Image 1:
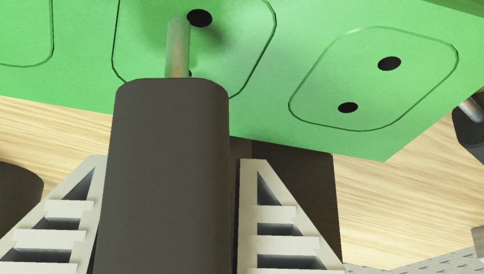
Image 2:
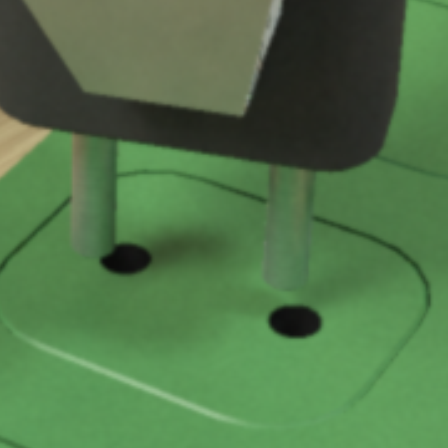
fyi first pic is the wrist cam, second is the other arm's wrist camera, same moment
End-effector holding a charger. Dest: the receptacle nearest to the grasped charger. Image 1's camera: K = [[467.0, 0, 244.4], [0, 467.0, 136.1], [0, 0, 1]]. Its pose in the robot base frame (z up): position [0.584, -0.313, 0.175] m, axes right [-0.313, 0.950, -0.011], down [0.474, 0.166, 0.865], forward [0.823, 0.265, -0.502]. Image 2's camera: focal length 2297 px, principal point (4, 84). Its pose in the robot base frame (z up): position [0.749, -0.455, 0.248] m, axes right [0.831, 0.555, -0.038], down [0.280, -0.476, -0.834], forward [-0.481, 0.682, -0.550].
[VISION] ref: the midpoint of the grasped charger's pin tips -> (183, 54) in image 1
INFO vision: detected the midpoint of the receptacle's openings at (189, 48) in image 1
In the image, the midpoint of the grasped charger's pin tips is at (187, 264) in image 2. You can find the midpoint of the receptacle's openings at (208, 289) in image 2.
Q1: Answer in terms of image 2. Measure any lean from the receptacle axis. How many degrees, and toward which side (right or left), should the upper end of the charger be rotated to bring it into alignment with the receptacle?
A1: 2° to the left
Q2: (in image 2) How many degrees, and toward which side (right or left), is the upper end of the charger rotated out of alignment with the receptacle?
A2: 2° to the right
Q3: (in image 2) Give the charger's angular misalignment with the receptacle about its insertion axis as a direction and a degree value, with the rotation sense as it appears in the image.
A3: anticlockwise 17 deg
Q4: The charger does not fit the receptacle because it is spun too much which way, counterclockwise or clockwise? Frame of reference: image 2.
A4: counterclockwise
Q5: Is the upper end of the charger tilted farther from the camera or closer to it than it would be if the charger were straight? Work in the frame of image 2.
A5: farther
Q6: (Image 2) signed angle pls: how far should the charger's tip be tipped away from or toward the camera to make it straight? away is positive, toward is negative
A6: +2°
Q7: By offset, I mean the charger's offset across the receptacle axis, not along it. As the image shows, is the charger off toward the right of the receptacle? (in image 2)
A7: No
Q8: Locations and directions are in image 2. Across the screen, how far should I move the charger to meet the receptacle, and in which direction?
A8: 2.0 mm to the right
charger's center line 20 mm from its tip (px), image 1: (180, 136)
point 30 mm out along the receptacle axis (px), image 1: (178, 171)
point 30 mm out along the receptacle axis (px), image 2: (212, 29)
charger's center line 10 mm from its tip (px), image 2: (191, 178)
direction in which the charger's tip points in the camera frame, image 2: [0.01, 0.85, 0.52]
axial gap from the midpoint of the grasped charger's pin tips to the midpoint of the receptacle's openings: 3.3 mm
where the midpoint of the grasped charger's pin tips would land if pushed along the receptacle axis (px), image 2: (187, 291)
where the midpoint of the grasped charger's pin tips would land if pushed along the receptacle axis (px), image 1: (185, 42)
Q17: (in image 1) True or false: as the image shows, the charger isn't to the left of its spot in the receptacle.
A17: False
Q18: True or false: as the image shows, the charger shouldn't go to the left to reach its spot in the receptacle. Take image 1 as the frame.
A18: True
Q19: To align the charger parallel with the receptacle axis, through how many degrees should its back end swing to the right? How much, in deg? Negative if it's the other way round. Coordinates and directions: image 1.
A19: -2
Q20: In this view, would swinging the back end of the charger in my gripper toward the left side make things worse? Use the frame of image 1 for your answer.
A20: No
